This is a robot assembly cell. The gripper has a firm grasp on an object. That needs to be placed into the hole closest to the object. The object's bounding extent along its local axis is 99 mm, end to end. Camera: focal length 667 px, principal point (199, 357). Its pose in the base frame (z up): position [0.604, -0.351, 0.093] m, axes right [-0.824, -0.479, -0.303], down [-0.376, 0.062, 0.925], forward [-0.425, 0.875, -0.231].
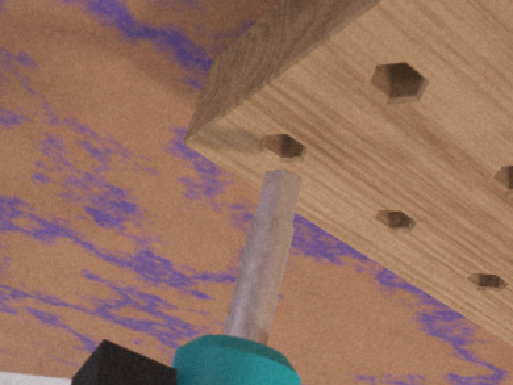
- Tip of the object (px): (283, 178)
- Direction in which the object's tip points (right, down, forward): [0.24, -0.94, 0.24]
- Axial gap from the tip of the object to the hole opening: 6.7 mm
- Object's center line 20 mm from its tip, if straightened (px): (253, 273)
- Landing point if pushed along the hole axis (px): (293, 148)

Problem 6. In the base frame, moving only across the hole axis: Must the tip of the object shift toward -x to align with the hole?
No

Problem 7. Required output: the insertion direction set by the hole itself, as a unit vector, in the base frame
[0.00, 0.00, -1.00]

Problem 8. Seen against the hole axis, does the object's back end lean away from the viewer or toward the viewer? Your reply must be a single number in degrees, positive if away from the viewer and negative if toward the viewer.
-1

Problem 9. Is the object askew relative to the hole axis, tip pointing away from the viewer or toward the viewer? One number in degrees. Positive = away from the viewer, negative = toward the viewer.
+1

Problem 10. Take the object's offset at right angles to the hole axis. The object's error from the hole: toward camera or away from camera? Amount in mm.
Toward camera, 1.2 mm.

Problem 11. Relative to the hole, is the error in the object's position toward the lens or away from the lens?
Toward the lens

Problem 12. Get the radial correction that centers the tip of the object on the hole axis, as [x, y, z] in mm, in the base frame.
[1.2, 1.9, 0.0]
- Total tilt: 4°
